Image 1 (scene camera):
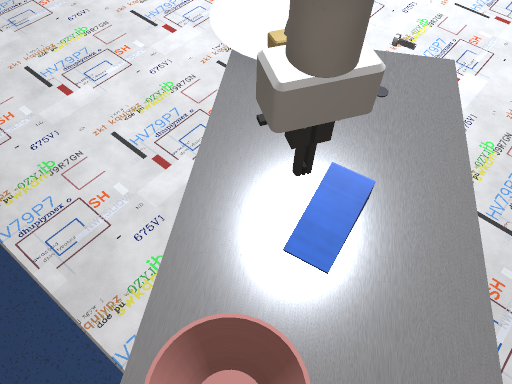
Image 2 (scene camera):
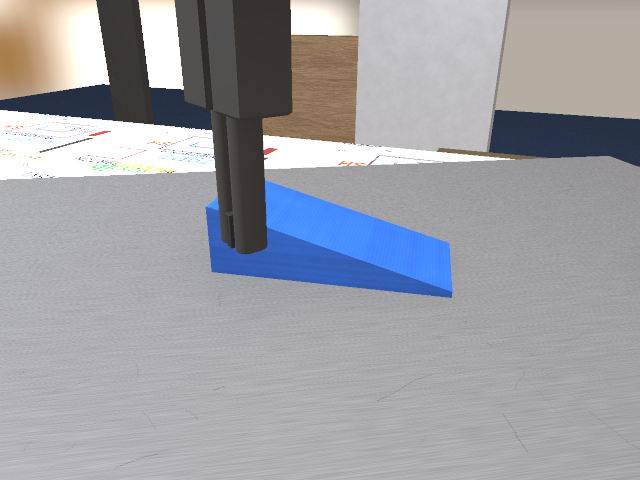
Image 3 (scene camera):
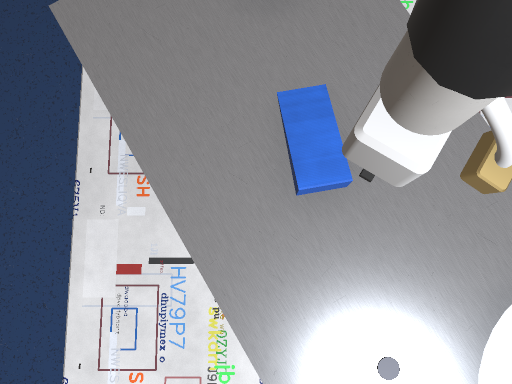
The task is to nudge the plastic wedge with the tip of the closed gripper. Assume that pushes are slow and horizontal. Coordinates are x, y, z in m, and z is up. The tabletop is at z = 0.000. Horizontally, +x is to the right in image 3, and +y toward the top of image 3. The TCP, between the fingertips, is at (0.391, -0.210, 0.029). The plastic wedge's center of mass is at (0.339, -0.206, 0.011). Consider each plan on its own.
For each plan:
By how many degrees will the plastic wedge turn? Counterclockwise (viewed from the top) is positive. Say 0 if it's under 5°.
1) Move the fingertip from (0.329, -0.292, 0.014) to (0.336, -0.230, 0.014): 0
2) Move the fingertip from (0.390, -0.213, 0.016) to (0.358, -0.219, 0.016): -14
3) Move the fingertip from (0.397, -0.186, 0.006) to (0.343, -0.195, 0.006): 15
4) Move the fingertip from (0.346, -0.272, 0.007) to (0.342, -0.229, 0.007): 0
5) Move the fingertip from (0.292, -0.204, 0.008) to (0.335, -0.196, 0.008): -28
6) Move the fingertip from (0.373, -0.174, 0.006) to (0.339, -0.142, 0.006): 18
